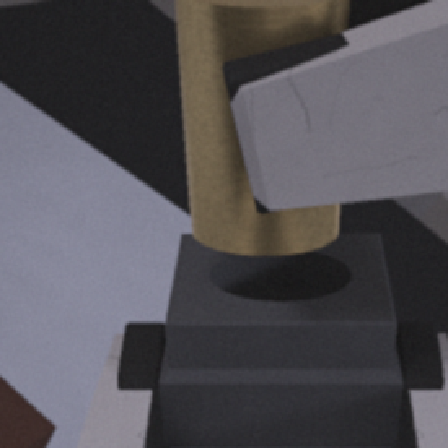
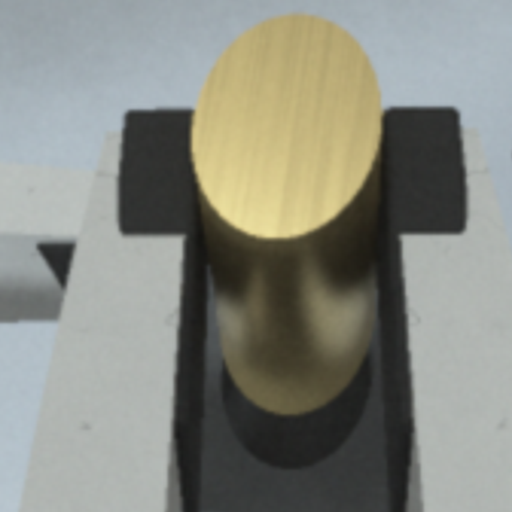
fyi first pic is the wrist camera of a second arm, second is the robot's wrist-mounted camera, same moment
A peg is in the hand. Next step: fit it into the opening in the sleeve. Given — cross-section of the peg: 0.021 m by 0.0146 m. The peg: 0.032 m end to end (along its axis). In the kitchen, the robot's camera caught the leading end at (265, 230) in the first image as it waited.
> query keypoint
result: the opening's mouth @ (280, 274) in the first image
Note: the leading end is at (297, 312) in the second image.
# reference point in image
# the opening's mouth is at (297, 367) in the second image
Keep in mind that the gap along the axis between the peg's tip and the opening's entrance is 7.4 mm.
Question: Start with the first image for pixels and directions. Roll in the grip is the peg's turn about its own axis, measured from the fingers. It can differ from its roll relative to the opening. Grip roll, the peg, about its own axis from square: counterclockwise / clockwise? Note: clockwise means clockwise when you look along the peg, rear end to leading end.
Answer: Clockwise

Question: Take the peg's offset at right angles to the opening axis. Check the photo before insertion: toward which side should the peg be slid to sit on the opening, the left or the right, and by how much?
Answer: The right, 2 mm

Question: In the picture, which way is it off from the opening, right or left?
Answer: left
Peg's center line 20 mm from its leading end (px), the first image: (263, 91)
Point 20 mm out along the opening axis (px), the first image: (280, 146)
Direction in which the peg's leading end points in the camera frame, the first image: [0.00, 0.78, 0.63]
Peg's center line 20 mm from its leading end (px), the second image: (291, 202)
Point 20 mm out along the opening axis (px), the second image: (291, 268)
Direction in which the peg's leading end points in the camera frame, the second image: [0.04, 0.53, 0.85]
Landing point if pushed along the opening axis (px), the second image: (299, 346)
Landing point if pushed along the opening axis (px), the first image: (265, 274)

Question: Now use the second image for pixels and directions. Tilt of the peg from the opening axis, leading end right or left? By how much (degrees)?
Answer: 0°
